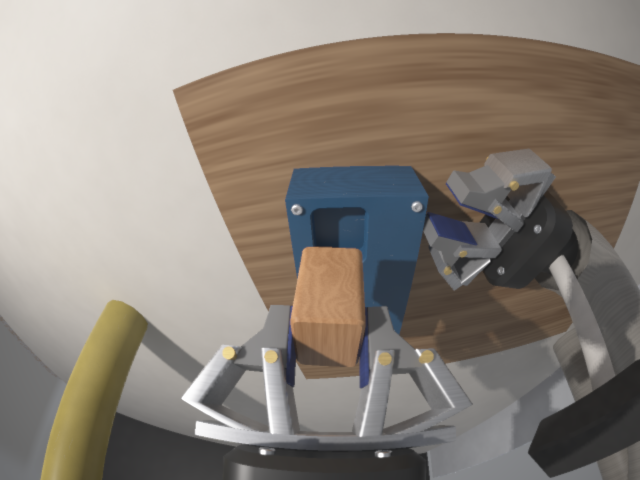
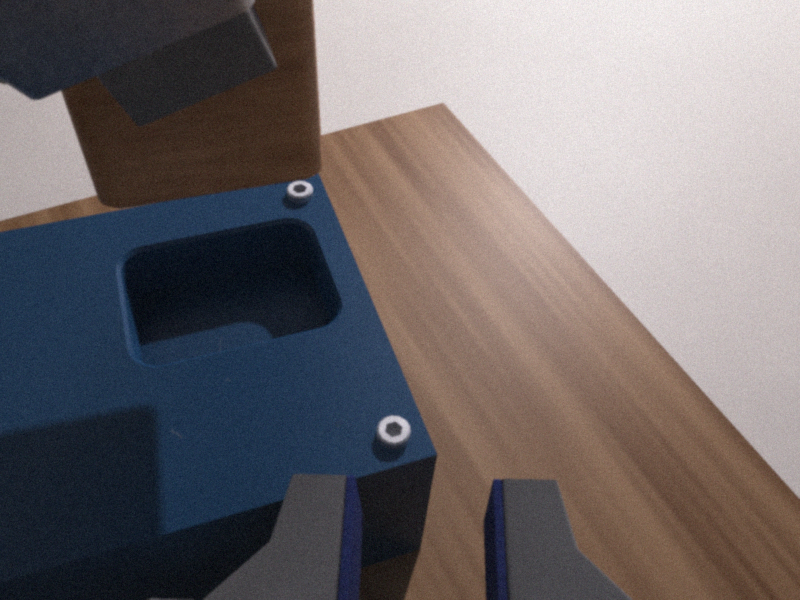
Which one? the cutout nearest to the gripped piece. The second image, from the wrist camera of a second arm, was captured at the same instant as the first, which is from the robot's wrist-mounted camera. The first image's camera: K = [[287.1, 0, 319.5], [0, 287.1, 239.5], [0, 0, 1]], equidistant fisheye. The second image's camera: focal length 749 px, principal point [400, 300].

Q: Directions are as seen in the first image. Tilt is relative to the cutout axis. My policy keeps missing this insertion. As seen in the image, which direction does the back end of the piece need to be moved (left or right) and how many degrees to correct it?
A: Right, 2 degrees

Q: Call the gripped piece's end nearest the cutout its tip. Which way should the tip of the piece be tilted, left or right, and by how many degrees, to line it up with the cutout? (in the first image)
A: Left, 2 degrees

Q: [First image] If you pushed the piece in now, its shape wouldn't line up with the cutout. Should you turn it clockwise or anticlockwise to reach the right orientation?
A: Turn it anticlockwise.

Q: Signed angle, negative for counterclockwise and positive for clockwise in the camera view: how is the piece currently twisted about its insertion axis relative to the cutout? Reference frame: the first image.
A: 3°

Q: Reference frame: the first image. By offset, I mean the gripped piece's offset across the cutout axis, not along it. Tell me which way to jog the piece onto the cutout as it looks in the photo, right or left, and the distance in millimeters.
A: Right, 4.2 millimeters

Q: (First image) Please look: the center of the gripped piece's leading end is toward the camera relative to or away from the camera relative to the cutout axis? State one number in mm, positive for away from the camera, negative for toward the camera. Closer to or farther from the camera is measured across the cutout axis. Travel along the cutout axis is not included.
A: -1.0

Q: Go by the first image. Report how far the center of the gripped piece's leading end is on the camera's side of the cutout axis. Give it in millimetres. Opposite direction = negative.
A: +1.0
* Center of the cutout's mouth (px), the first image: [340, 238]
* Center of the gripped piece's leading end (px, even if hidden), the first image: [331, 274]
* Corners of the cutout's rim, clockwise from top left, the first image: [310, 209], [367, 207], [365, 263], [316, 264]
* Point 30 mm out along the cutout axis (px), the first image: [341, 278]
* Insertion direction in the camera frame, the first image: [0.03, -0.61, 0.79]
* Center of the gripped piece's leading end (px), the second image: [207, 149]
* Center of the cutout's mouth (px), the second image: [227, 285]
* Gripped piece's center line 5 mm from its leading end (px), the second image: [202, 123]
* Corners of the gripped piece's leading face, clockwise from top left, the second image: [103, 123], [290, 98], [318, 177], [108, 210]
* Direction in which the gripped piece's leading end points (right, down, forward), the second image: [-0.03, 0.67, 0.74]
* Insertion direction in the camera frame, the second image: [-0.05, 0.65, 0.76]
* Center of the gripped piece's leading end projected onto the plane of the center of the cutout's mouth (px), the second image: [229, 268]
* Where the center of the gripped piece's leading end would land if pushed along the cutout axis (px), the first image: [332, 236]

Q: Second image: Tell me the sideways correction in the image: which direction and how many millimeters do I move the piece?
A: Left, 0.8 mm

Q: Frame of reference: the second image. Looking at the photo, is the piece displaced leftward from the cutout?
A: No
